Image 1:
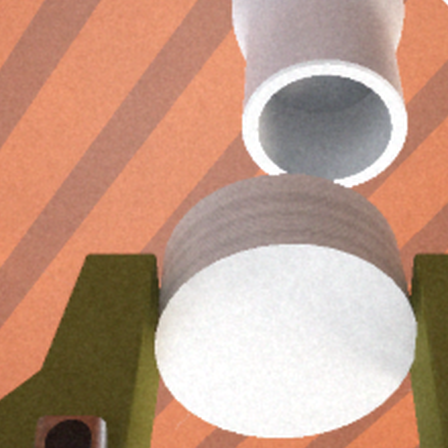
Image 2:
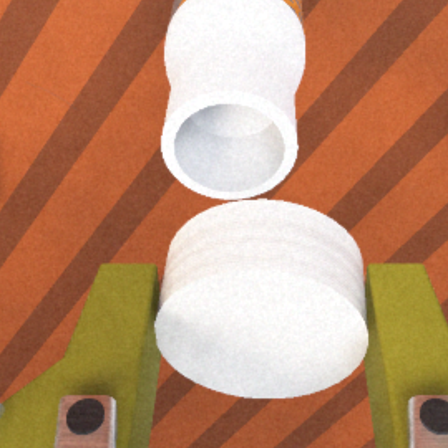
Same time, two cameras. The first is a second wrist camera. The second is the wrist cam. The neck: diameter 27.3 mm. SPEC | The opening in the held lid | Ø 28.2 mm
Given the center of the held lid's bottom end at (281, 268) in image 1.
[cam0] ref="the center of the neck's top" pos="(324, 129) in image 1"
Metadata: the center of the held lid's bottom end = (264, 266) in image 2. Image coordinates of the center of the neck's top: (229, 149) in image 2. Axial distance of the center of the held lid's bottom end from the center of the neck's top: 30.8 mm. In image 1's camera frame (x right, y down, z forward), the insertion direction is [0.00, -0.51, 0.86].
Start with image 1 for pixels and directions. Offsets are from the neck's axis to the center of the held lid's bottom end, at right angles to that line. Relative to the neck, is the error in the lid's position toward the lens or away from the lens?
Toward the lens

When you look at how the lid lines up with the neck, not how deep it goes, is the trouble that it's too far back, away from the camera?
No

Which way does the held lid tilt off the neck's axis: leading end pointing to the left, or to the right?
left

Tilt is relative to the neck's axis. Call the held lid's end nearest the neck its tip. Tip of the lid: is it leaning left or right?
Left.

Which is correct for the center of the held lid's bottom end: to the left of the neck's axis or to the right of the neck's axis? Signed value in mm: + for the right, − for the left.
-7.0

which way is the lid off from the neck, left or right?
left

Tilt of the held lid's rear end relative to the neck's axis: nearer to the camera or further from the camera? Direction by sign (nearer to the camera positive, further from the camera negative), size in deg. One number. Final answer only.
5

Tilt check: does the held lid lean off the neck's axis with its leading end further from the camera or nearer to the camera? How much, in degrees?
5° further
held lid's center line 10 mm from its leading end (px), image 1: (285, 324)
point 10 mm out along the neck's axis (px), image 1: (327, 170)
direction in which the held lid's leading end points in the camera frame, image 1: [-0.05, -0.44, 0.90]
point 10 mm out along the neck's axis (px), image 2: (227, 181)
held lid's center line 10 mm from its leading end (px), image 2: (261, 318)
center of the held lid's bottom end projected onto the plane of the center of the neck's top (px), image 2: (264, 152)
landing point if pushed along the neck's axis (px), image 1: (282, 126)
